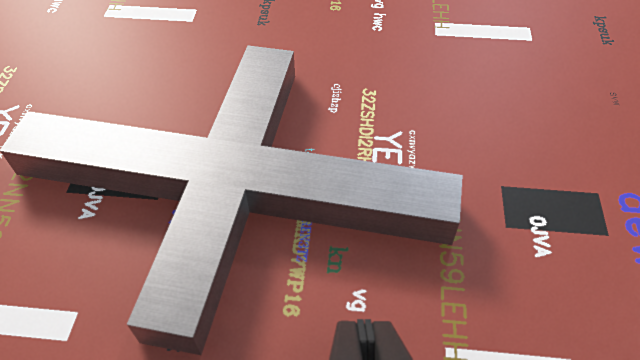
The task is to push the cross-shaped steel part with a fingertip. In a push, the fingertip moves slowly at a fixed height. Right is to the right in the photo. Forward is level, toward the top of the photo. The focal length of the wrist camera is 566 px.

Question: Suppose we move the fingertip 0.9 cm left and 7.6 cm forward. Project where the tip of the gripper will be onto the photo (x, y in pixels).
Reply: (328, 134)

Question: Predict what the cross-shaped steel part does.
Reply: It slides, and turns counterclockwise by about 25° (seen from above).

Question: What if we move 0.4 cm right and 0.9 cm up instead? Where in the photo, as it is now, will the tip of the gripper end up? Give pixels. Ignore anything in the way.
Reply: (379, 322)

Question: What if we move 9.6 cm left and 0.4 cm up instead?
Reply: (15, 333)
